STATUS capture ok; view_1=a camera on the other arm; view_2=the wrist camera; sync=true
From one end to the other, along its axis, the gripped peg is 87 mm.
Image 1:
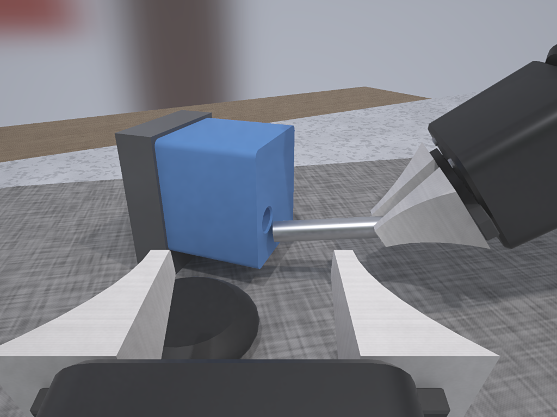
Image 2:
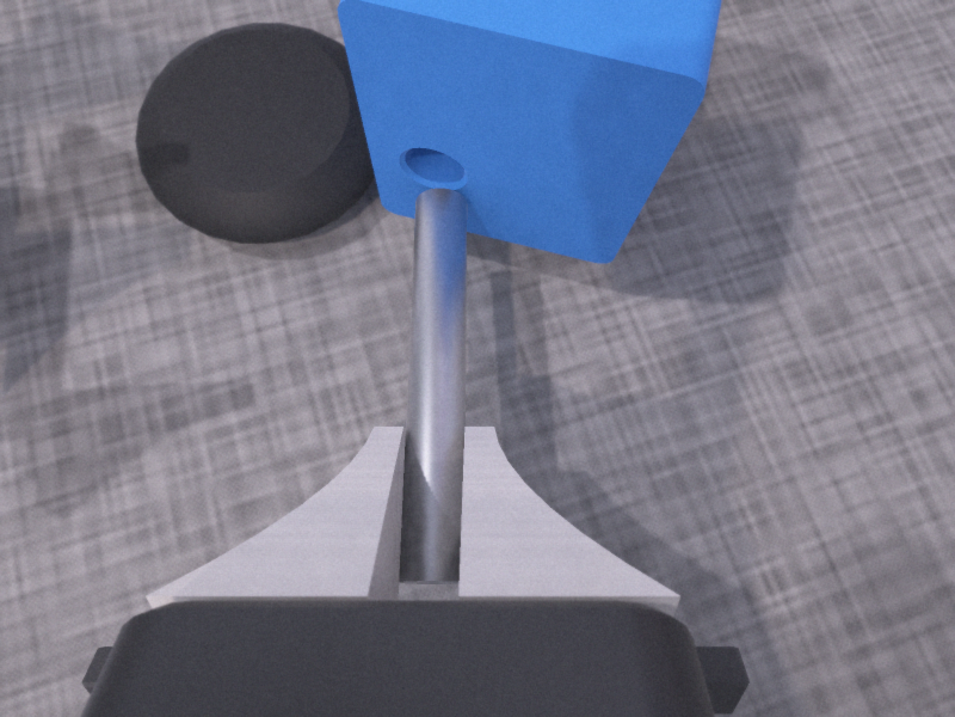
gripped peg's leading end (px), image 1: (274, 231)
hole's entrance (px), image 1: (267, 219)
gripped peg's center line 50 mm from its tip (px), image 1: (359, 227)
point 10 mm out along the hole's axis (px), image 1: (283, 222)
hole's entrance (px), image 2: (433, 170)
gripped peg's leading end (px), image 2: (441, 204)
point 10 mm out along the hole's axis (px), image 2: (421, 207)
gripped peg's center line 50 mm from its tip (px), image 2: (436, 399)
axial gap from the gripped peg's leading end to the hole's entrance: 3.4 mm
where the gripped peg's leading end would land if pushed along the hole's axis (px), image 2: (444, 192)
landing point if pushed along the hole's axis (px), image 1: (269, 230)
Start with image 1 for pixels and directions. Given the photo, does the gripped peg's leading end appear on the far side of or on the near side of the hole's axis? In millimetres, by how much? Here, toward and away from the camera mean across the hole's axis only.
far side, 6.6 mm
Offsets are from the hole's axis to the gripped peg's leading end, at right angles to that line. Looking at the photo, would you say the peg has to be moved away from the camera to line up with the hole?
No
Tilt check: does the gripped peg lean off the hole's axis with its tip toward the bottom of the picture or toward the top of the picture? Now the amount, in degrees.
down, 13 degrees
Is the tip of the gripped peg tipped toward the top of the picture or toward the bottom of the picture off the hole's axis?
down
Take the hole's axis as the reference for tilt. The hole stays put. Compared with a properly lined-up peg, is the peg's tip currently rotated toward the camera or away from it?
The tip is rotated 9° toward the camera.
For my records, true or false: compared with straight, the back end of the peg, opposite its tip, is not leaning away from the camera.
False
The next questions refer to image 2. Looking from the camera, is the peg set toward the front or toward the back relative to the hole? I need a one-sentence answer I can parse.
It is set toward the back.
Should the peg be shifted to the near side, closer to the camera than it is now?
Yes
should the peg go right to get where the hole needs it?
no
